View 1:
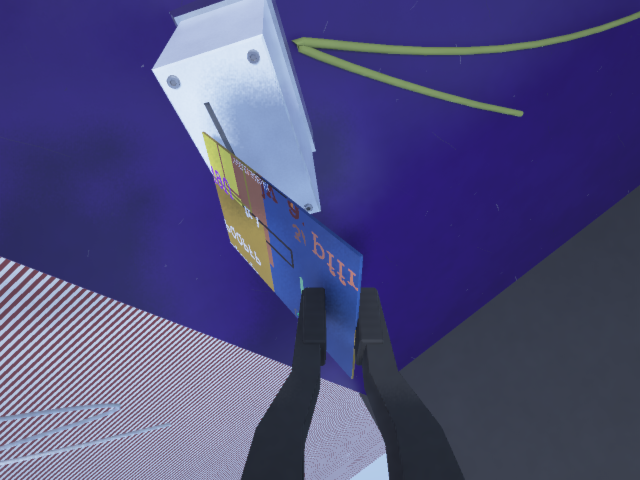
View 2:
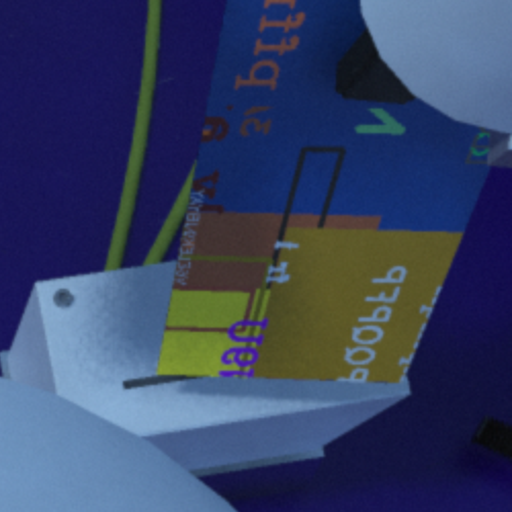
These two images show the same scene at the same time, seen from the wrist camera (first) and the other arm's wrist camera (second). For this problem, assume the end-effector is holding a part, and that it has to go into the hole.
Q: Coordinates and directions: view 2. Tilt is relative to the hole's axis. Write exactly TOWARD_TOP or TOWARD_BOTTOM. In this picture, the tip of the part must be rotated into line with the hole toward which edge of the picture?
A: TOWARD_TOP
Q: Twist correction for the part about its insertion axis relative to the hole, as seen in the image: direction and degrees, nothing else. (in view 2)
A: counterclockwise 15°
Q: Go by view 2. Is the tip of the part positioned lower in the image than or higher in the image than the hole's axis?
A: lower
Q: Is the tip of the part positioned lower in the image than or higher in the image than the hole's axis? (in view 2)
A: lower
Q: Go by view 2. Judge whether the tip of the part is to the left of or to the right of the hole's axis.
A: right
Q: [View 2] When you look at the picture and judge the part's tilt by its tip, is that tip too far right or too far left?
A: The tip is too far right.
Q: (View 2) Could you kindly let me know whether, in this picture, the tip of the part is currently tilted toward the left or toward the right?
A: The tip is tilted toward the right.
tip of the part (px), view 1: [218, 193]
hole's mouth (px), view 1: [235, 161]
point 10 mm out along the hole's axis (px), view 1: [234, 175]
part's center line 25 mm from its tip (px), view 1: [247, 221]
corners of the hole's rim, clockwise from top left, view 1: [203, 103], [209, 102], [260, 206], [256, 207]
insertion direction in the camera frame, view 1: [-0.09, -0.73, 0.68]
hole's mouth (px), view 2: [235, 367]
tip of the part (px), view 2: [277, 378]
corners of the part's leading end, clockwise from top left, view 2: [162, 372], [394, 381], [395, 383], [162, 375]
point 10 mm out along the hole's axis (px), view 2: [249, 354]
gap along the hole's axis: 16 mm
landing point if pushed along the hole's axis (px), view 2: [254, 397]
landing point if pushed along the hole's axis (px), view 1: [222, 171]
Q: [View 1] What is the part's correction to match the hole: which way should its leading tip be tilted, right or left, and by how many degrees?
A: Right, 29 degrees
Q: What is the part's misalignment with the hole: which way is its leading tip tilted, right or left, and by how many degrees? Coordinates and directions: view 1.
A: Left, 29 degrees
